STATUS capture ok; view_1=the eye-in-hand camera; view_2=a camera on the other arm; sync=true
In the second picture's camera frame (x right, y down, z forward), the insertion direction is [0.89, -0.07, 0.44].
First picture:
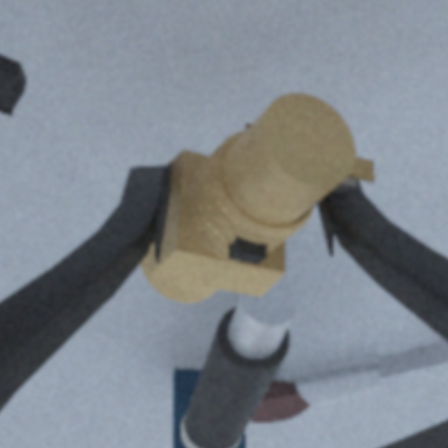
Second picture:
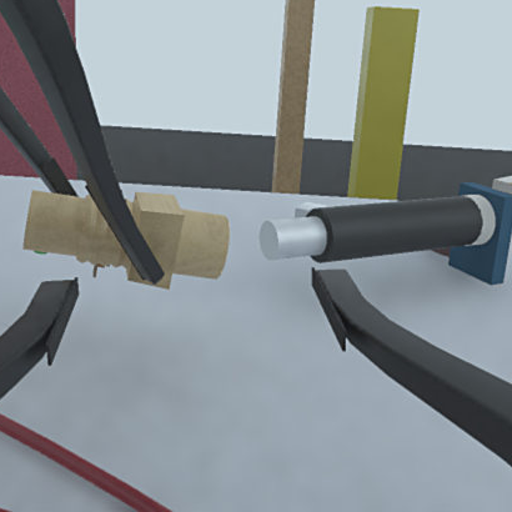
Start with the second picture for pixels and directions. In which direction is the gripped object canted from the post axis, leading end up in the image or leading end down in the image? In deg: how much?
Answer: 14° down

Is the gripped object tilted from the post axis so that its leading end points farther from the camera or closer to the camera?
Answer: Closer

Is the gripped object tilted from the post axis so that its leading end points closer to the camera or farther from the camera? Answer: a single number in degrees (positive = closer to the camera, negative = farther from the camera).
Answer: 10

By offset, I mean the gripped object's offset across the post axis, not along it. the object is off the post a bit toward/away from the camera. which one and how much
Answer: toward, 26.9 mm
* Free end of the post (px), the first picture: [269, 300]
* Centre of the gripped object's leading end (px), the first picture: [181, 259]
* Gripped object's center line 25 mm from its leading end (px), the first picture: [231, 213]
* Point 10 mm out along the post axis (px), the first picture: [278, 280]
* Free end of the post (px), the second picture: [268, 240]
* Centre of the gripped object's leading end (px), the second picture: [220, 247]
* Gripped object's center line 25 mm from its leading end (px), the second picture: [135, 235]
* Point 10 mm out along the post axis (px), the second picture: [242, 243]
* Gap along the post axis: 30.4 mm
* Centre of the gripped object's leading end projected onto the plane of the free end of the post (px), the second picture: [309, 238]
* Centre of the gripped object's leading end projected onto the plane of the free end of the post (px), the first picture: [165, 325]

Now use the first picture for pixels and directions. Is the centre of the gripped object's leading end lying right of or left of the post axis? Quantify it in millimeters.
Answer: 21.5 mm left

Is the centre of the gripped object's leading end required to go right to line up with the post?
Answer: Yes
